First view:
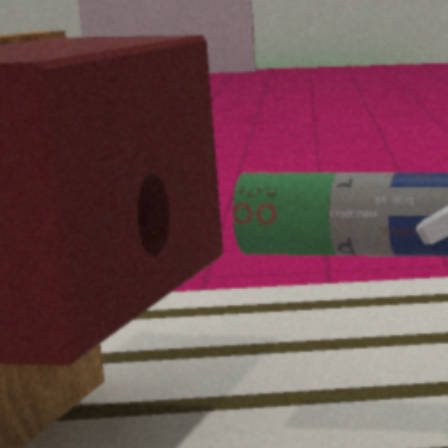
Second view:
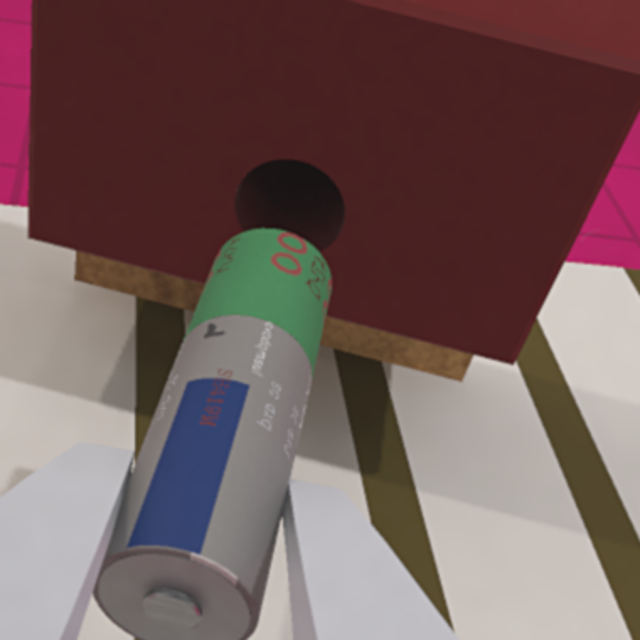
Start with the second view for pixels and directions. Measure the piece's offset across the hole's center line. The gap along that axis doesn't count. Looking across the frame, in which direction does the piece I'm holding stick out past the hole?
To the right.

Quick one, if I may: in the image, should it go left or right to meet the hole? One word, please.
left

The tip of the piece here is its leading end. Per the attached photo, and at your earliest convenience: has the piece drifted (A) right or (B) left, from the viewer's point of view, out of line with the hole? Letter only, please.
A
